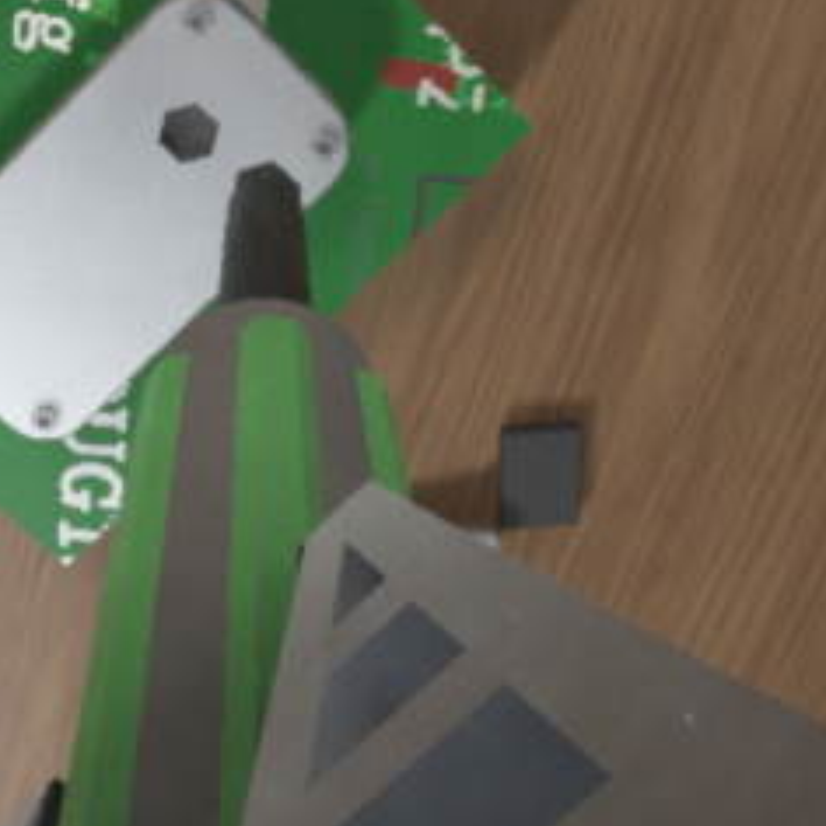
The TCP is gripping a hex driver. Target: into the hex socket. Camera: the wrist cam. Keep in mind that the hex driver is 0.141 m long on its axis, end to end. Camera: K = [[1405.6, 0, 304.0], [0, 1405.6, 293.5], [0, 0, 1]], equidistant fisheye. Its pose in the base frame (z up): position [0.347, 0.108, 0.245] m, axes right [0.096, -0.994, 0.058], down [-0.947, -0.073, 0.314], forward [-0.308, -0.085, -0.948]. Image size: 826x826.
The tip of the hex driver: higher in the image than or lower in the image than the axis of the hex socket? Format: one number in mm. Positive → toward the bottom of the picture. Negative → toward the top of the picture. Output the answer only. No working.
+1
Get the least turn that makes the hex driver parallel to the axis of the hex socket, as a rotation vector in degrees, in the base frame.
[2, 1, 0]
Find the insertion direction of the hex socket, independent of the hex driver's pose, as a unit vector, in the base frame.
[0.00, 0.00, -1.00]
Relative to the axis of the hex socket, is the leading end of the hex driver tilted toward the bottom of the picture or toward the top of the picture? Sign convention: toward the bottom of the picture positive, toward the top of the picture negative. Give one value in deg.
0
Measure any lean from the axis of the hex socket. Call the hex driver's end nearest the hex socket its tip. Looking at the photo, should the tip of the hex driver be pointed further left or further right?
It should be pointed further left.
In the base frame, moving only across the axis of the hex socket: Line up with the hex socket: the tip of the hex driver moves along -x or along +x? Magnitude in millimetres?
0 mm
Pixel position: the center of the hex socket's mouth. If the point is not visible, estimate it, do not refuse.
[188, 133]
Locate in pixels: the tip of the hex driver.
[264, 194]
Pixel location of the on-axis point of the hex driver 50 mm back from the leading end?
[264, 327]
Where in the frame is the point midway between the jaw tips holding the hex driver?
[257, 737]
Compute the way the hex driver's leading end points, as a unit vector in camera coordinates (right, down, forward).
[-0.03, -0.32, 0.95]
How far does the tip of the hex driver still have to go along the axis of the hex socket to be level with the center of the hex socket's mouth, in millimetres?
Hard to tell from nearly end-on: about 28 to 51 mm. A look from the side would help.
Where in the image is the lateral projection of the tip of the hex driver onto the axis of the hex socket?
[183, 184]
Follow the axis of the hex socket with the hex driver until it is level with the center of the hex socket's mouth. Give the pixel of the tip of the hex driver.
[258, 142]
